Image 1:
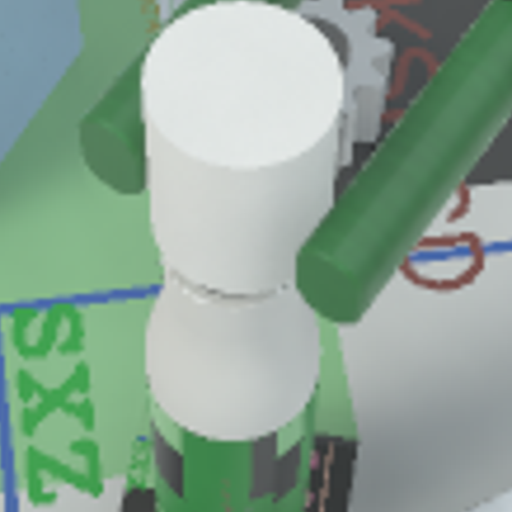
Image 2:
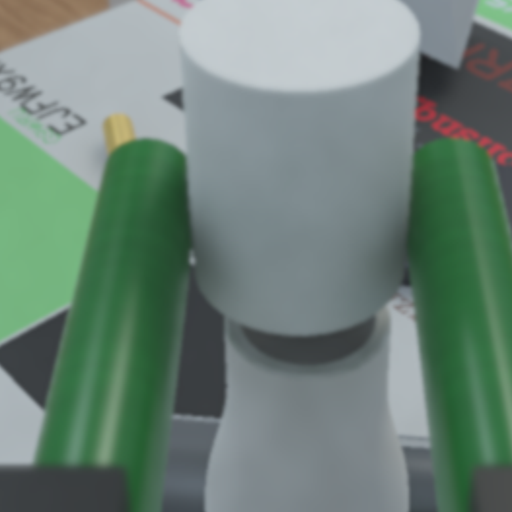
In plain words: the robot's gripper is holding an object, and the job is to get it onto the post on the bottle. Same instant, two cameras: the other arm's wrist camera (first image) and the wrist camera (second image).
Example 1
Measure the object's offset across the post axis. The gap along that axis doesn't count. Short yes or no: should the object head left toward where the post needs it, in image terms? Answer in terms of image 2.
No

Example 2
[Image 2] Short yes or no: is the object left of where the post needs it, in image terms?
Yes
